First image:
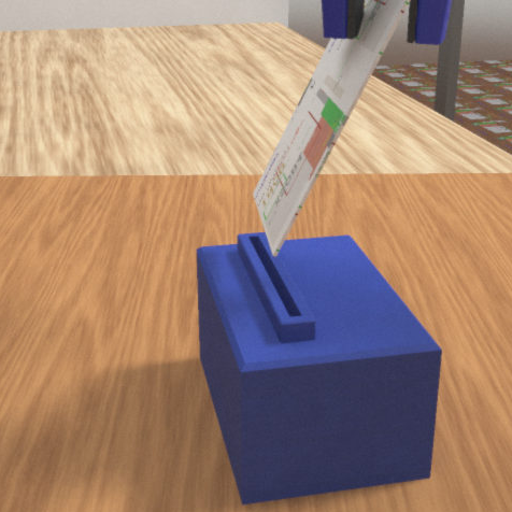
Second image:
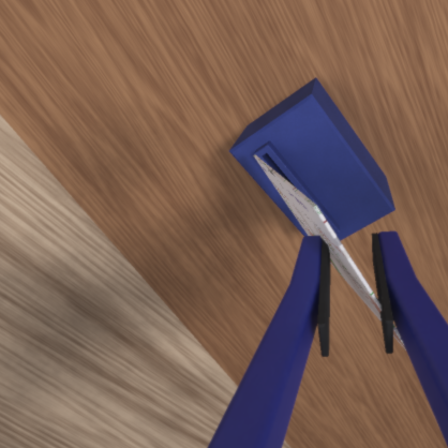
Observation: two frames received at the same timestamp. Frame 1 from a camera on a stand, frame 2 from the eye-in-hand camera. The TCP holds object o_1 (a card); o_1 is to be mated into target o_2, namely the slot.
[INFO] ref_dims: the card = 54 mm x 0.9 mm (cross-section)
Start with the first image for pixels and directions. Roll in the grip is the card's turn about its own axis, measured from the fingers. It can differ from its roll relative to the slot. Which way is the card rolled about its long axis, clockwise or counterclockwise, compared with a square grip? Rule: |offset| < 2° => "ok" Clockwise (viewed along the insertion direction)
counterclockwise
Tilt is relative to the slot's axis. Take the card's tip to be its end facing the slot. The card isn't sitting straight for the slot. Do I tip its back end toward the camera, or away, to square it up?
Toward
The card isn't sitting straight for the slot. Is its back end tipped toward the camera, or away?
Away
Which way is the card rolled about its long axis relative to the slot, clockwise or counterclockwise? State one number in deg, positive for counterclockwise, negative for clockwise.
-6
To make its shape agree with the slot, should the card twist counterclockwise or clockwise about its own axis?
counterclockwise
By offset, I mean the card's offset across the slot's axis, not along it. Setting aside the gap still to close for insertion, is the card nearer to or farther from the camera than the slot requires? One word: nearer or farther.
farther
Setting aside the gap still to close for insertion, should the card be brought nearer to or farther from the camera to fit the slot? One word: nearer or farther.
nearer
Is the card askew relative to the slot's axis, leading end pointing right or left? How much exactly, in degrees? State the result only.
left, 26°
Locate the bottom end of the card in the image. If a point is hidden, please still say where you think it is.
(262, 222)
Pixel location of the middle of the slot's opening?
(272, 272)
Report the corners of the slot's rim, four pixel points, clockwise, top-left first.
(248, 236), (258, 235), (302, 315), (289, 317)
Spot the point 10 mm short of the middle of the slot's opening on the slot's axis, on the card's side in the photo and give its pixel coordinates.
(272, 239)
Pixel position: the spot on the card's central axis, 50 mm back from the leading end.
(344, 62)
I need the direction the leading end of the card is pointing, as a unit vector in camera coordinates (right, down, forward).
[-0.45, 0.85, 0.28]
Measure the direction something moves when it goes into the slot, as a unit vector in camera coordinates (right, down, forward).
[-0.01, 0.91, 0.40]
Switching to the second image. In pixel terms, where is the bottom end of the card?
(285, 201)
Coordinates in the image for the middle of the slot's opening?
(298, 195)
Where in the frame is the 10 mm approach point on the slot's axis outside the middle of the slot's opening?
(296, 205)
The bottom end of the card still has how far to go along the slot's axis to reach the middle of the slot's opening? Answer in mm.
13 mm
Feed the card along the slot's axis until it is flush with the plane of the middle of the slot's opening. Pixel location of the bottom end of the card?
(289, 188)
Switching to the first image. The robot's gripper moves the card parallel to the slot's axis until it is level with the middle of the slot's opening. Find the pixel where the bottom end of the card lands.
(263, 263)
